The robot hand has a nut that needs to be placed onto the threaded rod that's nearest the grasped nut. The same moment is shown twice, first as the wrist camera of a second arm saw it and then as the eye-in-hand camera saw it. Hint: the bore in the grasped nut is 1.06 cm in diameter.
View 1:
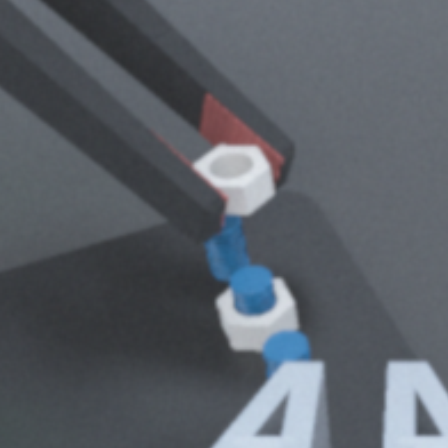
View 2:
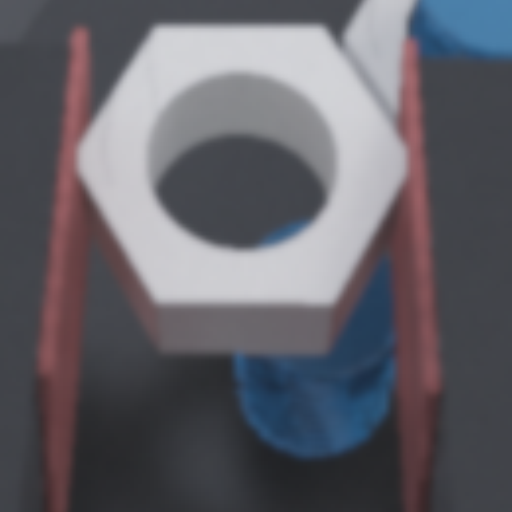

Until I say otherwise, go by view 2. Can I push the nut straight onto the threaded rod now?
Not yet. Shift the nut 0.49 cm to the right and 0.20 cm toward the viewer. Then push it straight on.
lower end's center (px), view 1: (236, 194)
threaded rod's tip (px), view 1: (220, 220)
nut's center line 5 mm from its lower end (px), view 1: (233, 177)
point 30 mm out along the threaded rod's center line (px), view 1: (198, 117)
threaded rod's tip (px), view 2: (320, 297)
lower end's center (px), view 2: (240, 218)
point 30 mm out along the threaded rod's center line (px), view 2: (343, 77)
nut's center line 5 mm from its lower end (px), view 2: (241, 184)
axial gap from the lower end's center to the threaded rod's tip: 0.61 cm
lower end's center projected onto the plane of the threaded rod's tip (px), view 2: (239, 257)
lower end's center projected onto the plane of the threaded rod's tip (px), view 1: (240, 213)
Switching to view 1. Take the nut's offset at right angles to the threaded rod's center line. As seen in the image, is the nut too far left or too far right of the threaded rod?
Too far right
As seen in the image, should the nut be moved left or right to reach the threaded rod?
Left
